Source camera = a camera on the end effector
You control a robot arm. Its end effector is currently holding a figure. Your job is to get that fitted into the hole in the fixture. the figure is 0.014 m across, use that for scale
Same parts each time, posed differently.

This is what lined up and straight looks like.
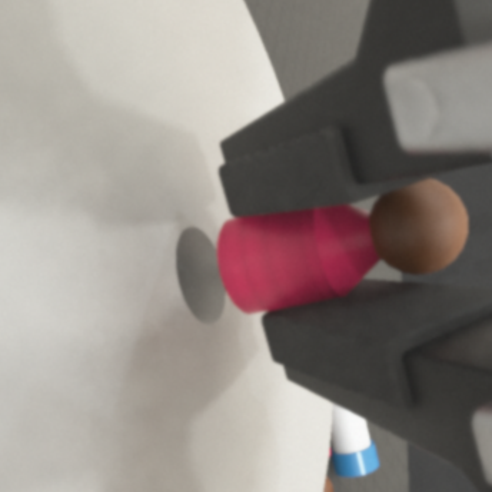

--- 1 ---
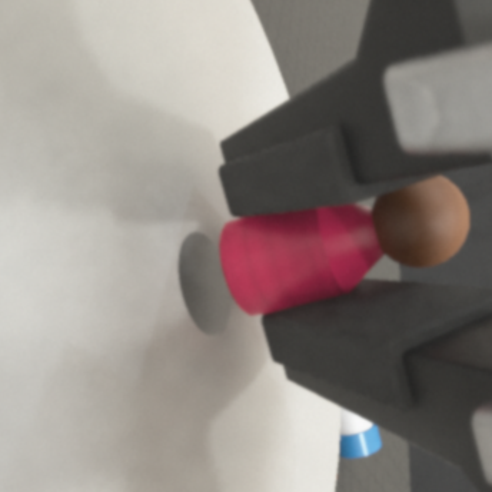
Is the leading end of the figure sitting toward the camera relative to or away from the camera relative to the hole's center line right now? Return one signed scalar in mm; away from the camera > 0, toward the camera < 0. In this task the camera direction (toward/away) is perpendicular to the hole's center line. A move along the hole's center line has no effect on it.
4.8

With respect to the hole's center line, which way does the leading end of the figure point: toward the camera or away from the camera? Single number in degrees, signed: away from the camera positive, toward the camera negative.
-4

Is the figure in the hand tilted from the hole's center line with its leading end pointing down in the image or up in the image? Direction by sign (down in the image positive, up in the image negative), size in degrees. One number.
2
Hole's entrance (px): (206,283)

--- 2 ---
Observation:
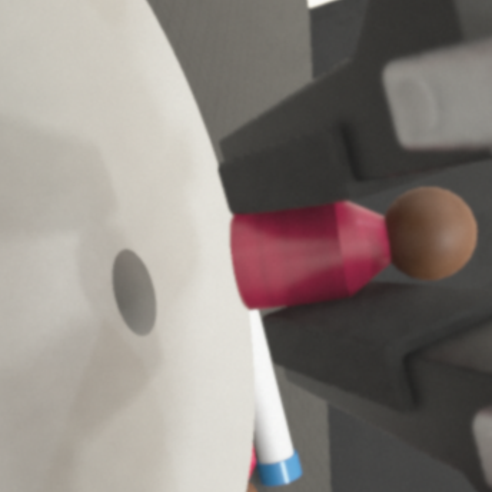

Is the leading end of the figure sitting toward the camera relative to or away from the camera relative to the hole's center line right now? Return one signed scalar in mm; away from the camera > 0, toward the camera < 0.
-11.0

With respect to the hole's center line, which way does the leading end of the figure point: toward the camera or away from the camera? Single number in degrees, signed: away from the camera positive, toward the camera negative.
-7

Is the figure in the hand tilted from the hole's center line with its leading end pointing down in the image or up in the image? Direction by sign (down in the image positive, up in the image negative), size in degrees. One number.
-5
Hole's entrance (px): (135,292)

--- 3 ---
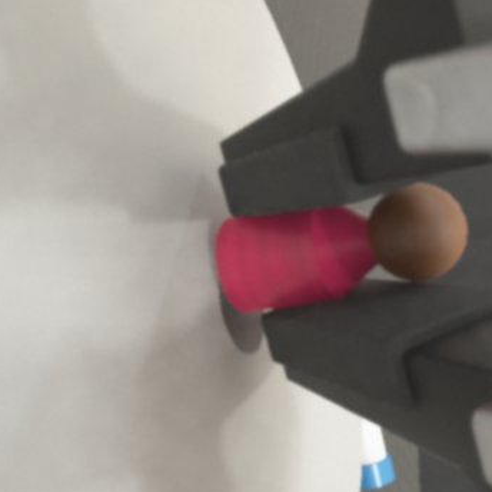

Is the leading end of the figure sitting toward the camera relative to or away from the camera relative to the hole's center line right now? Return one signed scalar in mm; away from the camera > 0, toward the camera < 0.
-0.6

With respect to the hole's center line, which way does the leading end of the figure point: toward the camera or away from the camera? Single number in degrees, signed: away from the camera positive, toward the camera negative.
2

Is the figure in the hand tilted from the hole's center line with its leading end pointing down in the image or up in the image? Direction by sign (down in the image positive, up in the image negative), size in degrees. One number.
-2
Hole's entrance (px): (242,304)

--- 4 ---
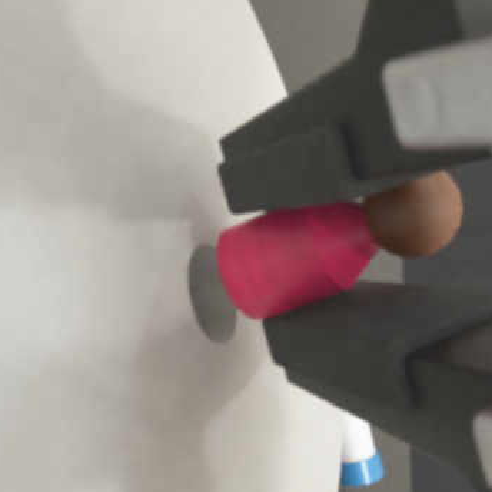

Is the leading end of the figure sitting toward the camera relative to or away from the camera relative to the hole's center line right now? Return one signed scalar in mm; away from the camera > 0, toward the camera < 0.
2.2

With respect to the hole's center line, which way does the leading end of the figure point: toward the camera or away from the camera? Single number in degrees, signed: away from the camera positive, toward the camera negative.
2

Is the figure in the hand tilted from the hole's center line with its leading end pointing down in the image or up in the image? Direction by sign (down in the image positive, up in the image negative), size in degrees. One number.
8
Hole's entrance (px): (214,293)

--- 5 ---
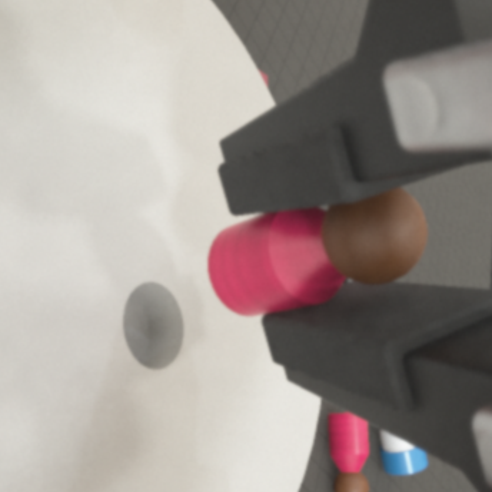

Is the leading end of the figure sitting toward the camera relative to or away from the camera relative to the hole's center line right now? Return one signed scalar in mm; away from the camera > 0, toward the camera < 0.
-1.1

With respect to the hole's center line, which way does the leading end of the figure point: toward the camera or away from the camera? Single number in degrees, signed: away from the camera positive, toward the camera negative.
17

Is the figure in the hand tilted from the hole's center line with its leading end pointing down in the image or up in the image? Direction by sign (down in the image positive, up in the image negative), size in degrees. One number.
3
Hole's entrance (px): (154,325)

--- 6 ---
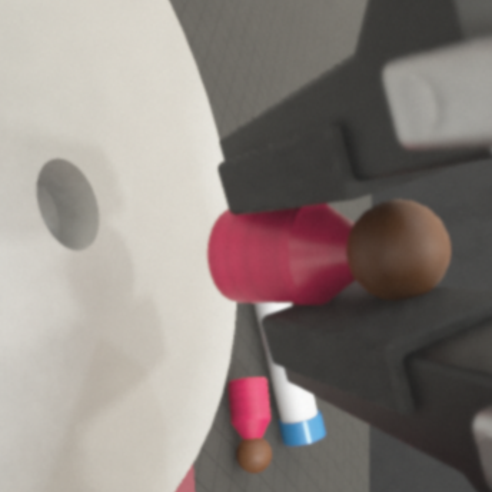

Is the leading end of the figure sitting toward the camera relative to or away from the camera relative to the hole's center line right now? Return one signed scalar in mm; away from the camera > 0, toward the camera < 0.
3.2

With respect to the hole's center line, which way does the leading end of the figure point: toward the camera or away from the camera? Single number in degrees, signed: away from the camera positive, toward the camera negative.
17

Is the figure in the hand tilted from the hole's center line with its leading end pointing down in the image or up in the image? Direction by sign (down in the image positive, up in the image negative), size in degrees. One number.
-8
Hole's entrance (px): (69,204)

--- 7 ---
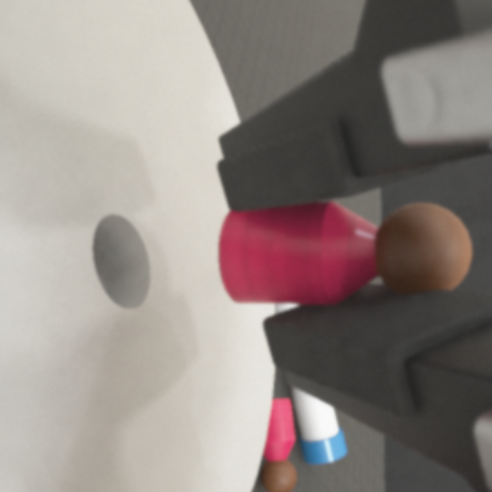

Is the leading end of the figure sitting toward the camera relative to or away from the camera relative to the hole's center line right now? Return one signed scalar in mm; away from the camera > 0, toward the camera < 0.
1.4

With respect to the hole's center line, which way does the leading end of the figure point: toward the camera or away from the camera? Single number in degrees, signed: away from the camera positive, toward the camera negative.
-2

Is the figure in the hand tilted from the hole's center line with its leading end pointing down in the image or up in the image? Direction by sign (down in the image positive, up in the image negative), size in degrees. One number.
-11
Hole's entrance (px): (123,261)
